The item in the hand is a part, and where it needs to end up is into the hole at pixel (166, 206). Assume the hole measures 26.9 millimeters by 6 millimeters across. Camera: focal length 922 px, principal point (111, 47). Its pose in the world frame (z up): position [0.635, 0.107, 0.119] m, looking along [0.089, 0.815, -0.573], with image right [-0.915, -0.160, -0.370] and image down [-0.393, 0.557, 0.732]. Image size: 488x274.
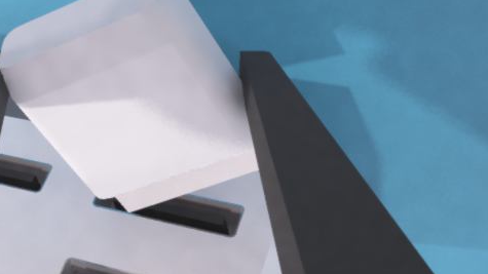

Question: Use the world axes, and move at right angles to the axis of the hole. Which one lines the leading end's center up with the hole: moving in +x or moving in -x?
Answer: +x
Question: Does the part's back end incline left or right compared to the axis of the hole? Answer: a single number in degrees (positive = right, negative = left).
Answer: -16.0
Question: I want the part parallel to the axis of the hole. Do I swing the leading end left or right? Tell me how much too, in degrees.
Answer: 16.0 degrees left
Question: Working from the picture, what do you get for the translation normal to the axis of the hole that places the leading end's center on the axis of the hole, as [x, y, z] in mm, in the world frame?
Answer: [5.9, 2.6, 1.8]
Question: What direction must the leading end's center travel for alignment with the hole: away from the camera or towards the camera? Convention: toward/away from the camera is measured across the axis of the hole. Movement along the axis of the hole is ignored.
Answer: away
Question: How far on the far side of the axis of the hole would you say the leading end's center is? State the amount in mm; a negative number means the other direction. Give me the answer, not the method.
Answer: -2.1
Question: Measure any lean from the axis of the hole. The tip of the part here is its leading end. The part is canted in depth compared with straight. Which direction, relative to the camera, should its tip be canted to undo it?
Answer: Away from the camera
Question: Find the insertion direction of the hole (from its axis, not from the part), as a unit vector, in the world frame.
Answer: [-0.40, 0.92, 0.00]
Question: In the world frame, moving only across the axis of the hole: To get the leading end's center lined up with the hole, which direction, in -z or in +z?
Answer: +z
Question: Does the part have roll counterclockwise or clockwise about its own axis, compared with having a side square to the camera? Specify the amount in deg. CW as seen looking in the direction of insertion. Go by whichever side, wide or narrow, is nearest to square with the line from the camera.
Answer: 26.8 degrees clockwise
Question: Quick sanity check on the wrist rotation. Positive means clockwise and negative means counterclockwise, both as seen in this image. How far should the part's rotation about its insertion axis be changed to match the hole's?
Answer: 21.1°
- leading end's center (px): (196, 179)
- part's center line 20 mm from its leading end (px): (138, 102)
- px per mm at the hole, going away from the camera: 4.7
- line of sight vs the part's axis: 48.8 degrees
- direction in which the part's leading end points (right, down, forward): [0.51, 0.68, 0.52]
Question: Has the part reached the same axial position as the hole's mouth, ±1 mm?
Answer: no
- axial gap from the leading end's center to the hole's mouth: 8.2 mm
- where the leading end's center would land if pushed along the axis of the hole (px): (203, 205)
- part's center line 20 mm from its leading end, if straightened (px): (176, 106)
